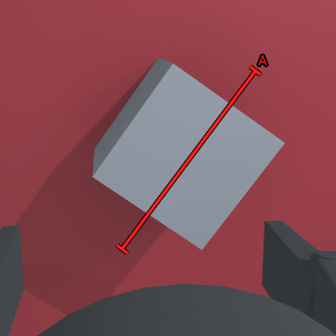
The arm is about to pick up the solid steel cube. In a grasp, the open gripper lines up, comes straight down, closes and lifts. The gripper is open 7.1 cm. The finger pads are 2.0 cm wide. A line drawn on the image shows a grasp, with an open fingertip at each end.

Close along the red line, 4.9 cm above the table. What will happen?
The fingers miss it, and close on air.
